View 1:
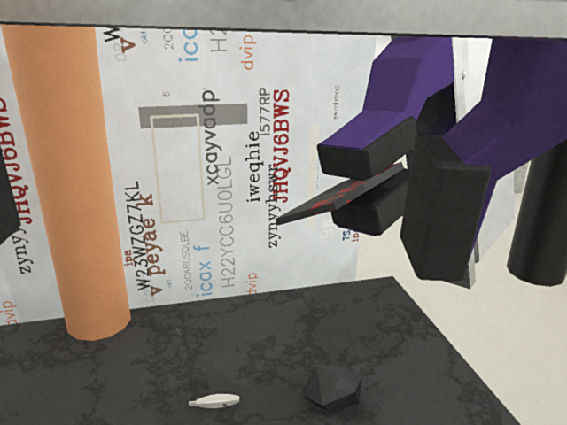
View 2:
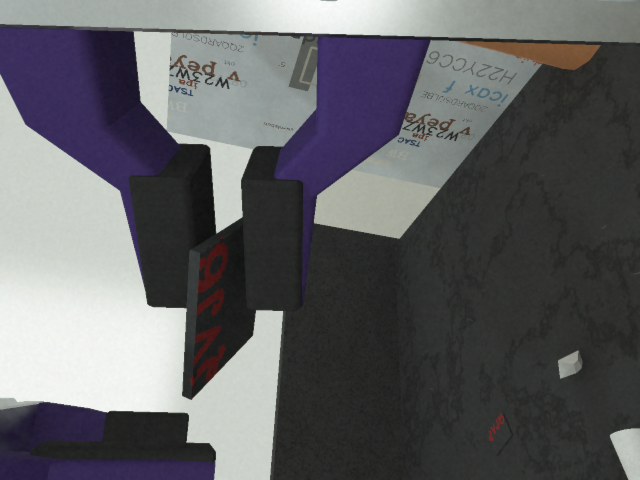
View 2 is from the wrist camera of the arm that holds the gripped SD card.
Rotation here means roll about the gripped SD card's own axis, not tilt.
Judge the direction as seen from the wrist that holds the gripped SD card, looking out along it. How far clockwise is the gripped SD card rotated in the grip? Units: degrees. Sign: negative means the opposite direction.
22
